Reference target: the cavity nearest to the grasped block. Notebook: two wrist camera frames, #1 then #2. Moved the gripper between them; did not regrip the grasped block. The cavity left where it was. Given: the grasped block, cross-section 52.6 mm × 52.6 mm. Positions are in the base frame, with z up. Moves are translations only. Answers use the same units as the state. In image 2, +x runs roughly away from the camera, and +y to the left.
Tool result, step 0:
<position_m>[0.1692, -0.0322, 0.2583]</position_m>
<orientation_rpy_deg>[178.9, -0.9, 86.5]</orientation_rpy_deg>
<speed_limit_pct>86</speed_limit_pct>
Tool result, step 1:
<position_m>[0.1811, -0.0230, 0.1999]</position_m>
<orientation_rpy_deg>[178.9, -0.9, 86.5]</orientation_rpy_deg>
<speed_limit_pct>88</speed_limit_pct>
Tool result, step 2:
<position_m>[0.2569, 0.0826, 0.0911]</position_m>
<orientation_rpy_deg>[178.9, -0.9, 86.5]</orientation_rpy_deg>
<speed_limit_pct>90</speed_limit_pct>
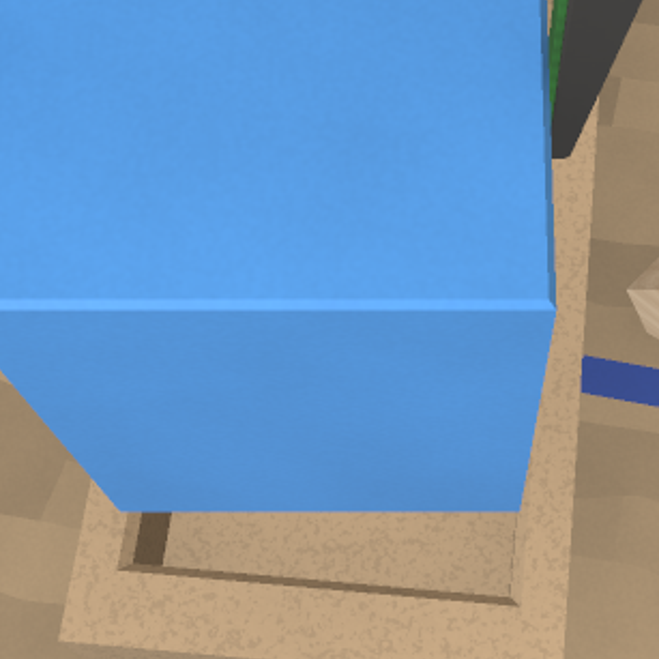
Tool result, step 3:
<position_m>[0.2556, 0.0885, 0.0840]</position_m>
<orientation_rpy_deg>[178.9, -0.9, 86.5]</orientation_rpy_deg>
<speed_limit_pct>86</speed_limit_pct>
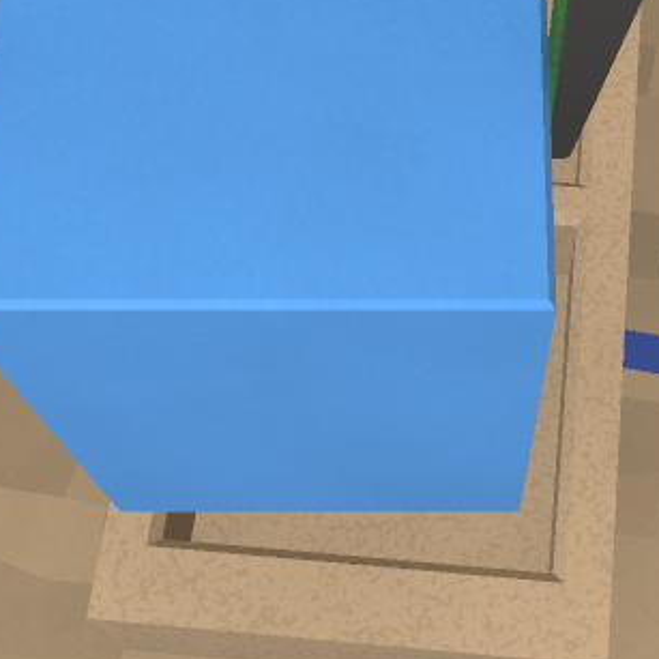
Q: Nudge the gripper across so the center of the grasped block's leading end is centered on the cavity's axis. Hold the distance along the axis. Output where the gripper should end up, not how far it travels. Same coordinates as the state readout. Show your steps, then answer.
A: Now at [0.2556, 0.0885, 0.0840]
Move by [-0.0012, -0.0063, 0.0000]
x: 0.2556 - 0.0012 = 0.2544
y: 0.0885 - 0.0063 = 0.0822
z: 0.0840 + 0.0000 = 0.0840
Answer: [0.2544, 0.0822, 0.0840]
